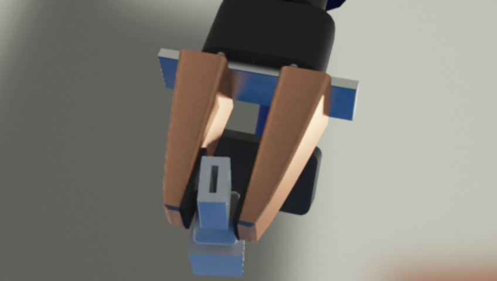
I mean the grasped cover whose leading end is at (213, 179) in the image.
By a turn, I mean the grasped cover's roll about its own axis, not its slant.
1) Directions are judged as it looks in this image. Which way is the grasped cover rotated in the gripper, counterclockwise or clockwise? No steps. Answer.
Counterclockwise
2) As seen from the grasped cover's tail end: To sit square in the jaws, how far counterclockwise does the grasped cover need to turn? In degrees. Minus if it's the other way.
12
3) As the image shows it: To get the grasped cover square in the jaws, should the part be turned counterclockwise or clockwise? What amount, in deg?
12° clockwise
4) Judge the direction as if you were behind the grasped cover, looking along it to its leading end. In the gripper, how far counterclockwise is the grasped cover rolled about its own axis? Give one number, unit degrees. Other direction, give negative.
-12
